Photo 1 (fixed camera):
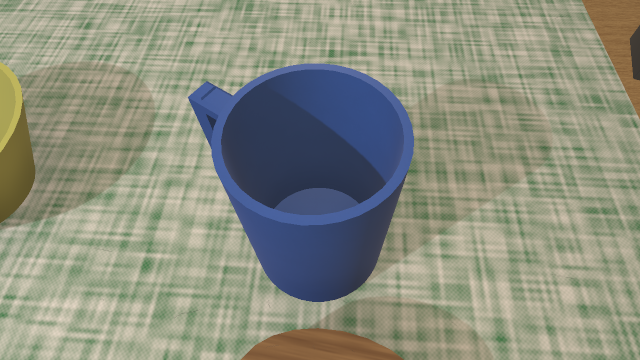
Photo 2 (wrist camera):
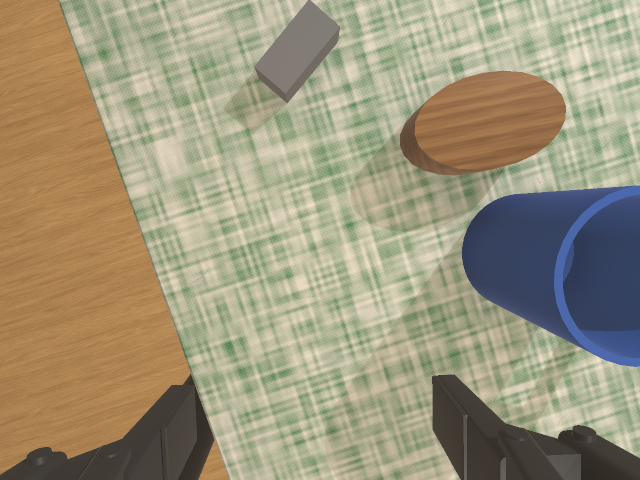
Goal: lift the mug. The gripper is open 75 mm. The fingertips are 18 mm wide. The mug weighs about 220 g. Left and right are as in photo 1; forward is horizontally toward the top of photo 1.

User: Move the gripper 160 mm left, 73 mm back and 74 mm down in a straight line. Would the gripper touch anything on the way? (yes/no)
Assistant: yes
